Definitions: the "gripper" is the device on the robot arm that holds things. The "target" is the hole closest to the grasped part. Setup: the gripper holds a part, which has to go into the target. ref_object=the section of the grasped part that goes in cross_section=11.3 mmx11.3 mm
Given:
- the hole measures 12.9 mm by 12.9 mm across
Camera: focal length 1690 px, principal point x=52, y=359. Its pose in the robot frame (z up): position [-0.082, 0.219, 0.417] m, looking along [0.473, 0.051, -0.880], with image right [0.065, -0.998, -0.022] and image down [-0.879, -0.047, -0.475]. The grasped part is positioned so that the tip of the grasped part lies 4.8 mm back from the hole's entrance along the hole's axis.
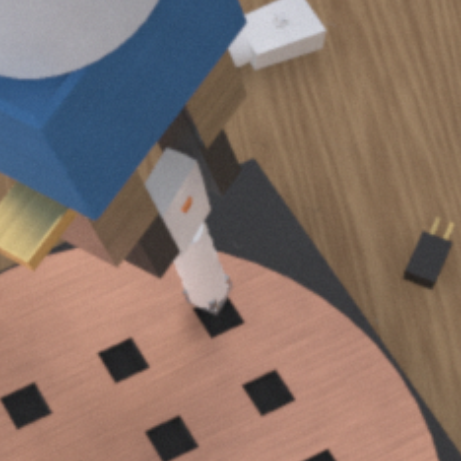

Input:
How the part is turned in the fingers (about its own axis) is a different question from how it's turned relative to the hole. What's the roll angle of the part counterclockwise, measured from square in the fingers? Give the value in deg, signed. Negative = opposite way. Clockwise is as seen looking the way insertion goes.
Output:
6
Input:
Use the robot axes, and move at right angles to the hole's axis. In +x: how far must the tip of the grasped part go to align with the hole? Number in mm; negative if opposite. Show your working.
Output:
Move right ≈ 3.5 mm, along [-0.09, -1.00, 0.00]
Move away from the camera ≈ -4.6 mm, along [1.00, -0.09, 0.00]
x: 3.5 × -0.09 + -4.6 × 1.0 = -4.9 mm
=> -4.9
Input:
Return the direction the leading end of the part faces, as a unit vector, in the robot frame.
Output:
[0.08, -0.24, -0.97]
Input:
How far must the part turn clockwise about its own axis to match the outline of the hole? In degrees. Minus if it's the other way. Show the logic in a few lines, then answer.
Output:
Across its leading end, its midline runs from x=202, y=308 to x=218, y=281
Matched to the hole, that would run from x=196, y=303 to x=224, y=286
So it's rolled about 31° counterclockwise
=> 31
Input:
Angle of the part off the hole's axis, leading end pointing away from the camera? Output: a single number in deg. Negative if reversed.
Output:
6
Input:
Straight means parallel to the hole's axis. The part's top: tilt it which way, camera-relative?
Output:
Away from the camera.
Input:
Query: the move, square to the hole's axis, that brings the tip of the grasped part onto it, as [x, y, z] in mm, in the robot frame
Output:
[-4.9, -3.1, 0.0]
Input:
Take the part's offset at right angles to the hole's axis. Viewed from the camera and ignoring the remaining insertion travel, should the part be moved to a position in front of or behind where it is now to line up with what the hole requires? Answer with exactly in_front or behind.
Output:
in_front
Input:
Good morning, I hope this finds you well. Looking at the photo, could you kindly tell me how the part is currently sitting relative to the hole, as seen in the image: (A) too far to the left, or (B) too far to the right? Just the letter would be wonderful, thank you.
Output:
A
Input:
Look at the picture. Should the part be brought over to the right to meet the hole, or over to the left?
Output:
right
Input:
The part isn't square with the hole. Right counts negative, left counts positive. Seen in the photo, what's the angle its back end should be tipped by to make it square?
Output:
-13°
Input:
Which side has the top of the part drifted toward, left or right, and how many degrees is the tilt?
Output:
Left, 13°
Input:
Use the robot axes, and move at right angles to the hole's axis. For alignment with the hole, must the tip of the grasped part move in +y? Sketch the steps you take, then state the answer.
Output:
Move right ≈ 3.5 mm, along [-0.09, -1.00, 0.00]
Move away from the camera ≈ -4.6 mm, along [1.00, -0.09, 0.00]
y: 3.5 × -1.0 + -4.6 × -0.09 = -3.1 mm
=> No
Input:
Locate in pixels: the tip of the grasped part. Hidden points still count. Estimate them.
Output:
x=210, y=295
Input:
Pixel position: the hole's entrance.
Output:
x=218, y=315
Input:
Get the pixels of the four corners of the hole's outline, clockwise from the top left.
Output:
x=192, y=308, x=226, y=293, x=245, y=322, x=211, y=338
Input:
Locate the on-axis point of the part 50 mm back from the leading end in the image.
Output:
x=181, y=223
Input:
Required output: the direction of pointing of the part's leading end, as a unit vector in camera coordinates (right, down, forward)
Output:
[0.26, 0.40, 0.88]
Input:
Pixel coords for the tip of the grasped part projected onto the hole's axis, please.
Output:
x=219, y=308
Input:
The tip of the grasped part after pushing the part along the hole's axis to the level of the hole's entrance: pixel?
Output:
x=209, y=302
